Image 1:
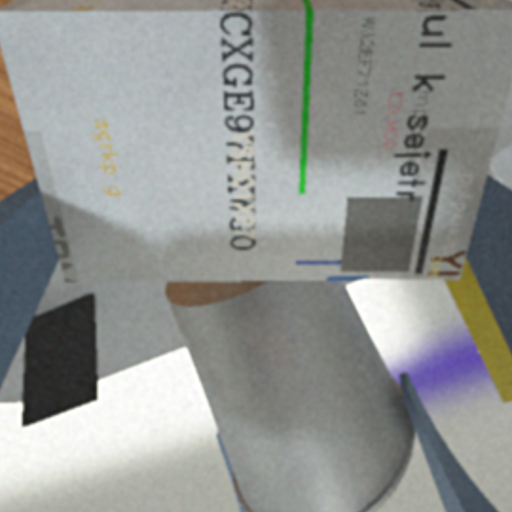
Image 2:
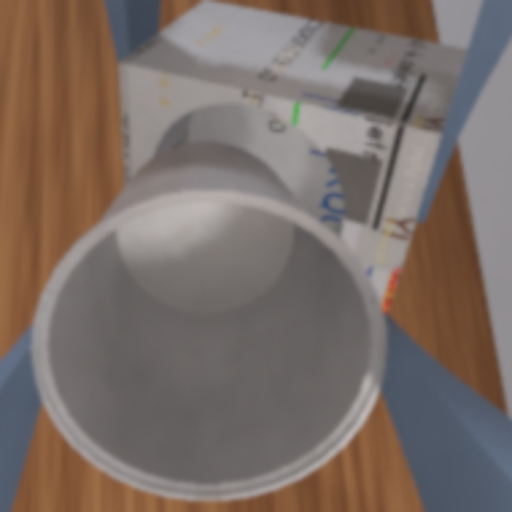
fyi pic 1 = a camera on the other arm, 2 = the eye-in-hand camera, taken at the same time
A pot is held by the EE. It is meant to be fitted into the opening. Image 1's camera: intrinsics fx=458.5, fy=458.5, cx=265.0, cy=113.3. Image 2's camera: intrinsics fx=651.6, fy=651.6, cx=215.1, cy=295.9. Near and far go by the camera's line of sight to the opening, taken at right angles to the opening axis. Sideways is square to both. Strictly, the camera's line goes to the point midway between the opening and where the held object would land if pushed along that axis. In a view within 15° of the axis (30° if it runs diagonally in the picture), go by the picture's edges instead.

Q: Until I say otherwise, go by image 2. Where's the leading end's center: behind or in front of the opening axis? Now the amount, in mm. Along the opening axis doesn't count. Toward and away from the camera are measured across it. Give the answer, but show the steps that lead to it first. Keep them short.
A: Image 2: leading end at [205, 233], opening at [243, 201]
Image 1: leading end at [240, 253], opening at [248, 192]
Let g be the gap along the axis, d the offset away from image 2's camera, and s the offset to the right in image 2
s ≈ -3.6 mm
In image 2 it looks 13.6 mm out along the axis: 0.61 g + 0.8 d + 0.01 s = 13.6
In image 1 it looks 19.9 mm out along the axis: 0.8 g - 0.55 d - 0.24 s = 19.9
Solving: g = 23.3 mm, d = -0.7 mm
Answer: In front, 0.7 mm
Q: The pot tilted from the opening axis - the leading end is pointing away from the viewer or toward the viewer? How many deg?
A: Away, 26°
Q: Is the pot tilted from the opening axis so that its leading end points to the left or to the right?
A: Left
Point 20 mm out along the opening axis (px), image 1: [249, 241]
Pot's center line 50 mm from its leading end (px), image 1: [296, 379]
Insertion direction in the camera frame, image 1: [0.00, -0.89, -0.45]
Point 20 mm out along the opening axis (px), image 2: [219, 235]
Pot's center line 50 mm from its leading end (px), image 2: [208, 307]
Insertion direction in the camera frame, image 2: [0.38, -0.60, 0.70]
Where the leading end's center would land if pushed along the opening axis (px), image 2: [234, 193]
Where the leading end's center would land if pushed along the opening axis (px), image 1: [238, 196]
